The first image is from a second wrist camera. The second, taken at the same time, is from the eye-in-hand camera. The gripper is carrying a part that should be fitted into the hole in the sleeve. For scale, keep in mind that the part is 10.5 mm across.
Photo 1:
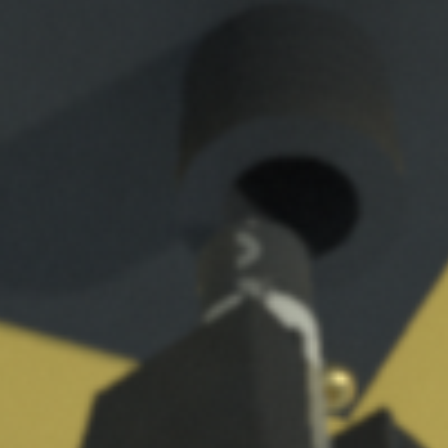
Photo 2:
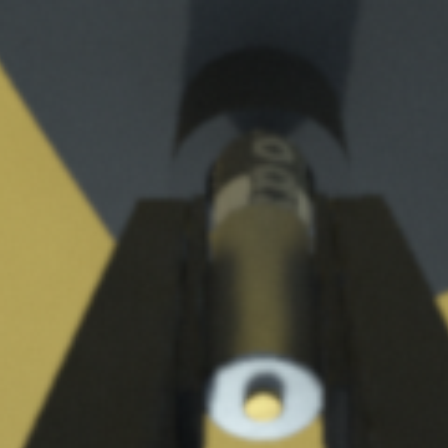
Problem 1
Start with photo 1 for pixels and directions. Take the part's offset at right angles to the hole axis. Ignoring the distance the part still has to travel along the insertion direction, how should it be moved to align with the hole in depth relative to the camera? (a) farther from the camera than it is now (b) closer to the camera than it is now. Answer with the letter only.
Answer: b
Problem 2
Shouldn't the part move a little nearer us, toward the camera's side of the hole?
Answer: Yes
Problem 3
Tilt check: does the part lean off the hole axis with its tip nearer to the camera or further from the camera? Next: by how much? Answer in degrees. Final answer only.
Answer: 1° further
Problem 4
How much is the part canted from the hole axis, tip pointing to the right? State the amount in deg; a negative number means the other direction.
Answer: -2
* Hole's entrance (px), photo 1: (291, 209)
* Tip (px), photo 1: (252, 262)
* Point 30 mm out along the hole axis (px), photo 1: (304, 438)
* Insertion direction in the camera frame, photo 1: [-0.09, -0.65, 0.75]
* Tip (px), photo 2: (260, 168)
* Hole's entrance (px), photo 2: (260, 187)
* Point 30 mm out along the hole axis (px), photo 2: (262, 320)
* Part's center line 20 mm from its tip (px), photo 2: (261, 258)
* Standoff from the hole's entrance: 4 mm
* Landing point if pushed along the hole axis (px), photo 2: (260, 153)
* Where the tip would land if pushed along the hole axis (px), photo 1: (251, 234)
